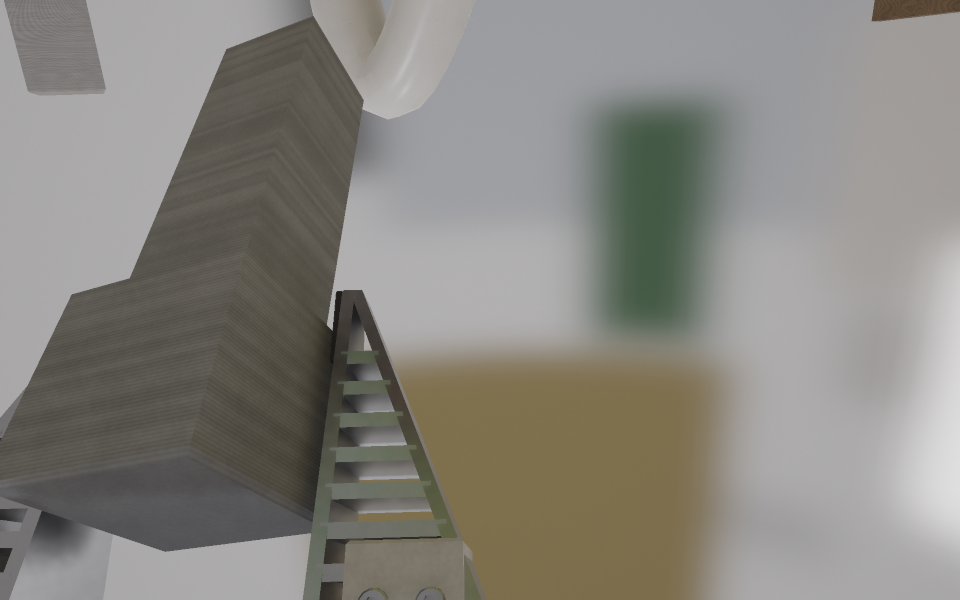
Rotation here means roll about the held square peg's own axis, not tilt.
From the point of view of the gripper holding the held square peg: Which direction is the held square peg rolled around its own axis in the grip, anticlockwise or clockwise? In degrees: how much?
anticlockwise, 17.2°
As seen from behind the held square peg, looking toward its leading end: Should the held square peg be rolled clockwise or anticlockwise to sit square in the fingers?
clockwise
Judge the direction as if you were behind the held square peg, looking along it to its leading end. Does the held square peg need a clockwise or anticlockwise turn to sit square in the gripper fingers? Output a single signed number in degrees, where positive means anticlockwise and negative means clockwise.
-17.2
